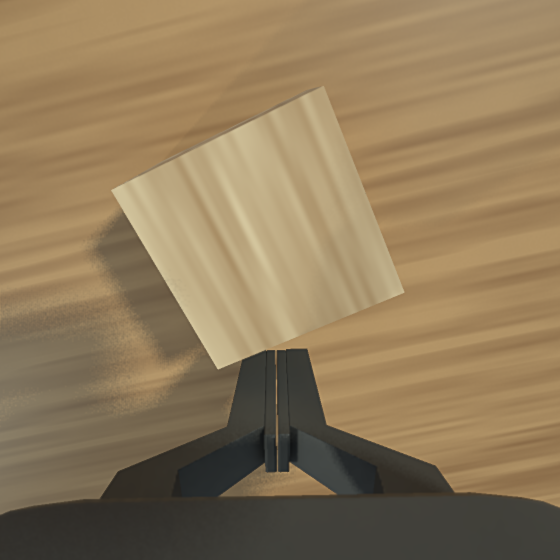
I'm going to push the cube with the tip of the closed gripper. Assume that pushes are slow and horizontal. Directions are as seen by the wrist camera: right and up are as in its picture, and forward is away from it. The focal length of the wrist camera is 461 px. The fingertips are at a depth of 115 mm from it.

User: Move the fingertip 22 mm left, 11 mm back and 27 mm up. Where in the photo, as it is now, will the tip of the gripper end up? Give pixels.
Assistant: [178, 255]

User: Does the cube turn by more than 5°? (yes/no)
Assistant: yes
